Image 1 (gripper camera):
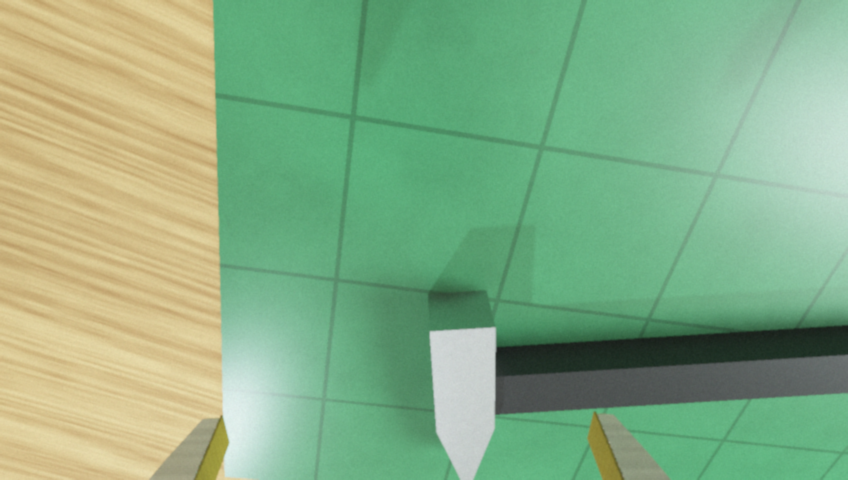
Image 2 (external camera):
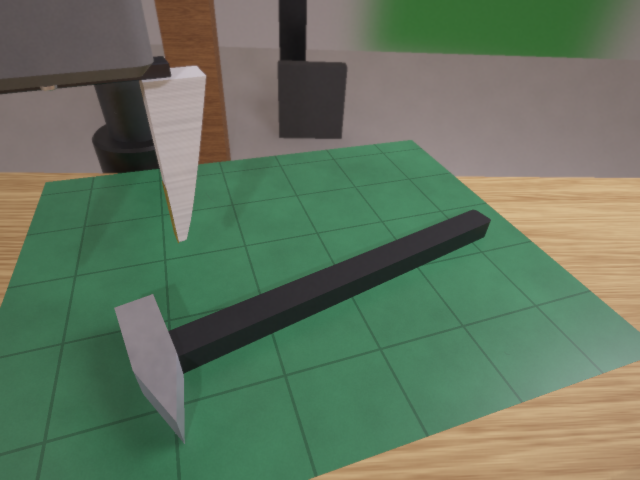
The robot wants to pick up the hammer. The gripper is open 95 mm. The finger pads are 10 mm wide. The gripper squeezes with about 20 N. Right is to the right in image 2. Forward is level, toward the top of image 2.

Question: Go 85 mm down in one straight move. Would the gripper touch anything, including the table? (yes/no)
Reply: yes
